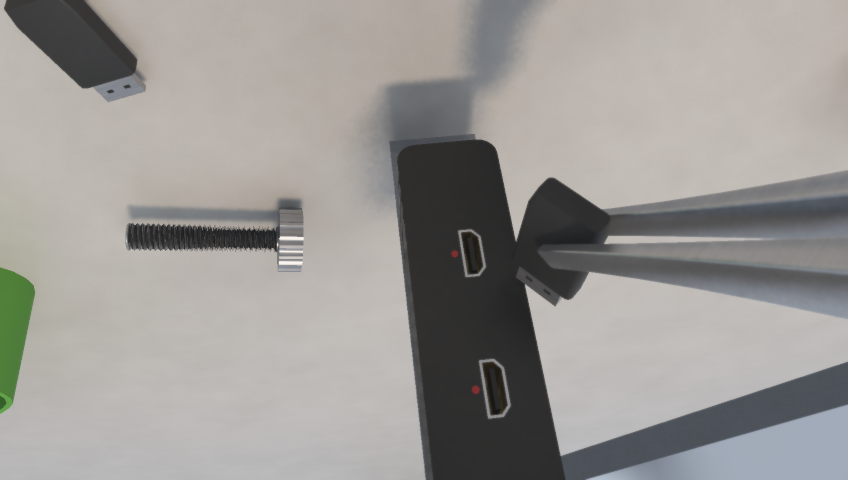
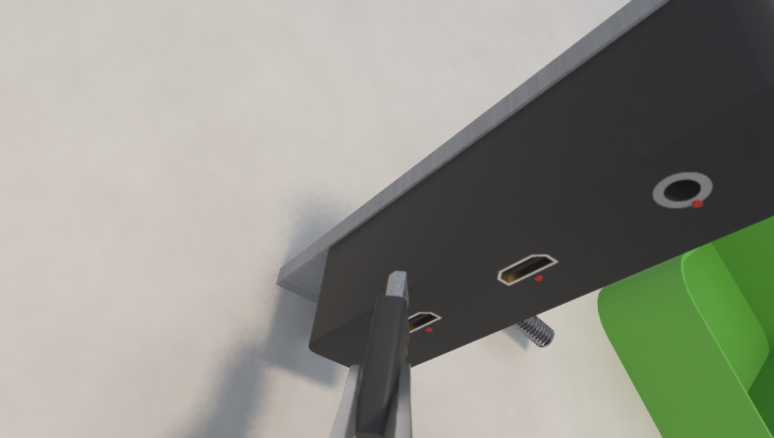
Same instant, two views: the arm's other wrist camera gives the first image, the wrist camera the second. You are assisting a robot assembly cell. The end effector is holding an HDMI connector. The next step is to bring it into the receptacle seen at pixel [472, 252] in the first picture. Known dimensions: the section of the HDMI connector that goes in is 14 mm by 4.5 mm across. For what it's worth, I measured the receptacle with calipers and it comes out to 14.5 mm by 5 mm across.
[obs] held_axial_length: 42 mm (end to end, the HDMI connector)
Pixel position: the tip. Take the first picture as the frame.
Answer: (539, 287)
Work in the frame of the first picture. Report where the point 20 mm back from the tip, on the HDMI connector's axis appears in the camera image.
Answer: (554, 252)
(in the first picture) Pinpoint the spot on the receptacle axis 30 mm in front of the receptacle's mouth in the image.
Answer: (479, 196)
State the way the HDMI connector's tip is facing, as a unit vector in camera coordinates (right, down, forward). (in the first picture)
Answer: [-0.03, 0.52, 0.85]
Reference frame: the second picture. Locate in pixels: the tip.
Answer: (399, 285)
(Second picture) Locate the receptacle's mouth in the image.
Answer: (415, 322)
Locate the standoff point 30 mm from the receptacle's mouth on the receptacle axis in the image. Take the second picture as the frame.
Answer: (406, 424)
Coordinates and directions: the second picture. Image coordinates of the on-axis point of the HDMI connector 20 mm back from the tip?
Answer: (387, 355)
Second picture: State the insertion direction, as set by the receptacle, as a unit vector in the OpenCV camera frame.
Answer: [0.11, -0.78, 0.61]
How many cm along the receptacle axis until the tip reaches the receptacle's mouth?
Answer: 0.14 cm
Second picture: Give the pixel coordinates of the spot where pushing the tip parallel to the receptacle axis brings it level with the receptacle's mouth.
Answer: (399, 280)
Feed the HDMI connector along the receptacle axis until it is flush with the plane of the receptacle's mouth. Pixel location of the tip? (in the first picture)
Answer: (539, 289)
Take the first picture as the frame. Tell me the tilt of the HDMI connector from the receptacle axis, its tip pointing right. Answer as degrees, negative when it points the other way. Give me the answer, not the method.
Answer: -2
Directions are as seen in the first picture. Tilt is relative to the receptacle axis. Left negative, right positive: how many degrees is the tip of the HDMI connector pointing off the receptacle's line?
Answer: -2°
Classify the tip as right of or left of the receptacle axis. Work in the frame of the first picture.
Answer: Right
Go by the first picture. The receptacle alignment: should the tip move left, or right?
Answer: Left
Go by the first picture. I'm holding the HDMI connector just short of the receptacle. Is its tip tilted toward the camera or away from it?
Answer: Toward the camera.
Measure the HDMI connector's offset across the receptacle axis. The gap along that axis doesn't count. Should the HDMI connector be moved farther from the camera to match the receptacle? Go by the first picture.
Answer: Yes
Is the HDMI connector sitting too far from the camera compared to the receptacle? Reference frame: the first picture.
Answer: No
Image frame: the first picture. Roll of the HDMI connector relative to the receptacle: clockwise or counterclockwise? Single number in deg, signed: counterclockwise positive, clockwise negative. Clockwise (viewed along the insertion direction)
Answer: 42
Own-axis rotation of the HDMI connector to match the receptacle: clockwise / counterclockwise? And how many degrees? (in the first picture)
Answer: 42° clockwise
